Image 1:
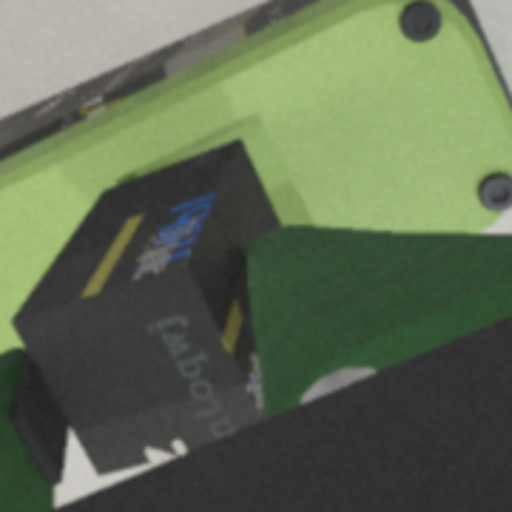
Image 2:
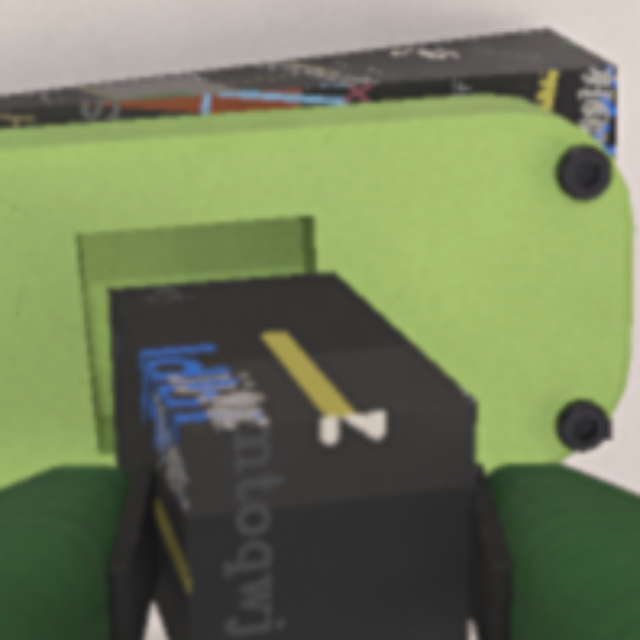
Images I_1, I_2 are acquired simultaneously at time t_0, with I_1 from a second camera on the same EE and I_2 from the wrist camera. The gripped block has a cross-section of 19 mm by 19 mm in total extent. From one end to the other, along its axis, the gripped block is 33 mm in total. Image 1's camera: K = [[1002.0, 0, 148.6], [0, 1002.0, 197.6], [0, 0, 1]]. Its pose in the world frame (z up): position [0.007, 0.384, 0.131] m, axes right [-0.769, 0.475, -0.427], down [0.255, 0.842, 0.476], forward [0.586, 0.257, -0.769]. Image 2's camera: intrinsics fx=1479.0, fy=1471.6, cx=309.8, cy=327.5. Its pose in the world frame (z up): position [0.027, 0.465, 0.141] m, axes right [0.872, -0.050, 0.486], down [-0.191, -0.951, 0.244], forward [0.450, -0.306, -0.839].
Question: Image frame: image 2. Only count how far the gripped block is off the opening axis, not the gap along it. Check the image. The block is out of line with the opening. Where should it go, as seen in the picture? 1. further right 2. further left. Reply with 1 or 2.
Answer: 2
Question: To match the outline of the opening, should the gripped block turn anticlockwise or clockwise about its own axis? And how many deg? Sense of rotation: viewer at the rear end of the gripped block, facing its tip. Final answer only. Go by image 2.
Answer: 2.7° anticlockwise
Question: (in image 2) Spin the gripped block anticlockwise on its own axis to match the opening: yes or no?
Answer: yes
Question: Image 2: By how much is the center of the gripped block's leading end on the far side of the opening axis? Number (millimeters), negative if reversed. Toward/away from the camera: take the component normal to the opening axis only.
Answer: 1.9
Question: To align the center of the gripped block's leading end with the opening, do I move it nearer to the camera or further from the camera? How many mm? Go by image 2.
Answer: 1.9 mm nearer
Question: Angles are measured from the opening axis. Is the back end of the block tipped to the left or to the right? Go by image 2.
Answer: right
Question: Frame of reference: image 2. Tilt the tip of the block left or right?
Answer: Right
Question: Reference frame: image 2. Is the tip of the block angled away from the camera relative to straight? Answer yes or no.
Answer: no
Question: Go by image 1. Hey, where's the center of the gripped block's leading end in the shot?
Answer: (203, 230)
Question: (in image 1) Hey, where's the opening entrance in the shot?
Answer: (220, 213)
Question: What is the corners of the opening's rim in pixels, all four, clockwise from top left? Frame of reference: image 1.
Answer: (114, 179), (256, 111), (327, 247), (188, 308)
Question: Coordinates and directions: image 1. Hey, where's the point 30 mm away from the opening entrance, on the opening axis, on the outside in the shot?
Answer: (206, 318)
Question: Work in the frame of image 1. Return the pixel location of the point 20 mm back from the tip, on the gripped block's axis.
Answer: (167, 310)
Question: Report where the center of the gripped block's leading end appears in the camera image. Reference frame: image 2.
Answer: (225, 387)
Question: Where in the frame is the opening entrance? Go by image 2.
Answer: (204, 337)
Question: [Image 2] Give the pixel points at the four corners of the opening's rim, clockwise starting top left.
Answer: (75, 233), (314, 214), (325, 433), (98, 455)
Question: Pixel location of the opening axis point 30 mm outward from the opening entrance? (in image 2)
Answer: (232, 466)
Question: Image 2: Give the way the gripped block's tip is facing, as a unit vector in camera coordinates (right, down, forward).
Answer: [-0.27, -0.29, 0.92]
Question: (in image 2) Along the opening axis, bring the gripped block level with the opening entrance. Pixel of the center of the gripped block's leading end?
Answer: (217, 354)
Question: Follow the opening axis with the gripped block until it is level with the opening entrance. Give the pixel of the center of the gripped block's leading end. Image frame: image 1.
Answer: (207, 205)
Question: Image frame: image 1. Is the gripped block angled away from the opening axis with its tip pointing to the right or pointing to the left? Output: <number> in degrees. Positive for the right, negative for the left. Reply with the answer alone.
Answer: 6.6
